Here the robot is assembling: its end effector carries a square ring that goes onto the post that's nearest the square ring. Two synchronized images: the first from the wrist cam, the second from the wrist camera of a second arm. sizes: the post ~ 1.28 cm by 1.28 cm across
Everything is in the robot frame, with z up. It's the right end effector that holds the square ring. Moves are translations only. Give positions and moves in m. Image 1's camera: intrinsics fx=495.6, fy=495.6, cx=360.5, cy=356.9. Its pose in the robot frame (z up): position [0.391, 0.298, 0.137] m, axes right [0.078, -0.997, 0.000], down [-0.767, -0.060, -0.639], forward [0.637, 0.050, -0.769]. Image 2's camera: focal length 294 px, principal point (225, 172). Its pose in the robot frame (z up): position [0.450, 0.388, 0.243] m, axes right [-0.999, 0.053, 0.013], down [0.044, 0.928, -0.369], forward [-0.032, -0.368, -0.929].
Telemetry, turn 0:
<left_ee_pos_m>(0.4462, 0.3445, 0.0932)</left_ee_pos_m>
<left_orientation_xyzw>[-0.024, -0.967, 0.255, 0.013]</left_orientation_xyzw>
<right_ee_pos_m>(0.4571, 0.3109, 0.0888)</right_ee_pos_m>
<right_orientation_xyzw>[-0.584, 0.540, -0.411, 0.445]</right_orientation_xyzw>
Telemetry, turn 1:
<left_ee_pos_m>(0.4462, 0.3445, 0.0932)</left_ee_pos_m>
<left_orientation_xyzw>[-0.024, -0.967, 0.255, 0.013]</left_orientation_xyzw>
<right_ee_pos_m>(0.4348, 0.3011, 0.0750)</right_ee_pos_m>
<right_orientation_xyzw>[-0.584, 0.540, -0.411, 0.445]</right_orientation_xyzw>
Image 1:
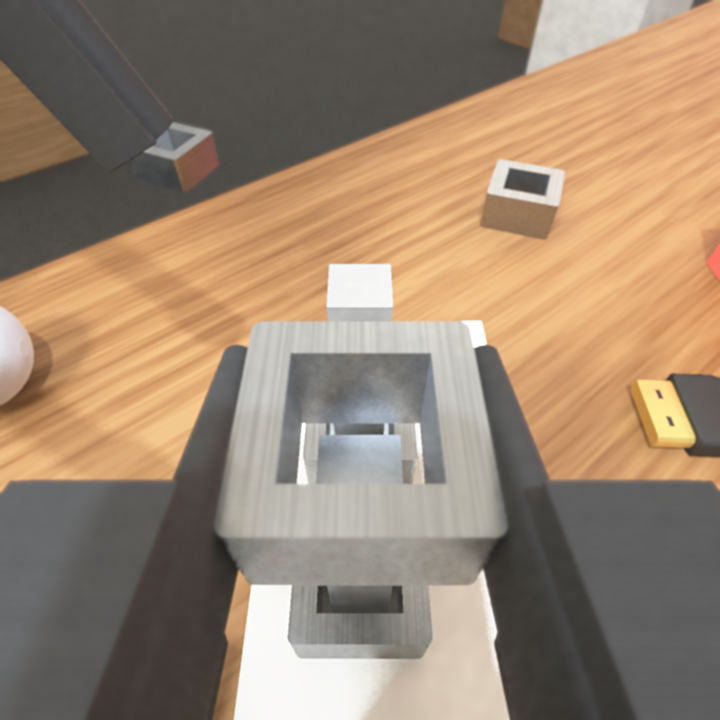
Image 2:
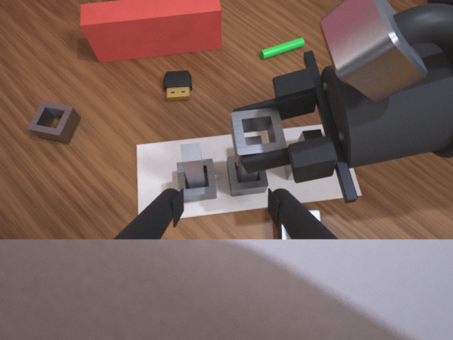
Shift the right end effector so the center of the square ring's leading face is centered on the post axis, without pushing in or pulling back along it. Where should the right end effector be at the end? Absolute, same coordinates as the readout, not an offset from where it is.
(0.4364, 0.3014, 0.0750)
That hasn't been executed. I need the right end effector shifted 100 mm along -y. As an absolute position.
(0.4348, 0.2011, 0.0750)
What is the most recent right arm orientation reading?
[-0.584, 0.540, -0.411, 0.445]
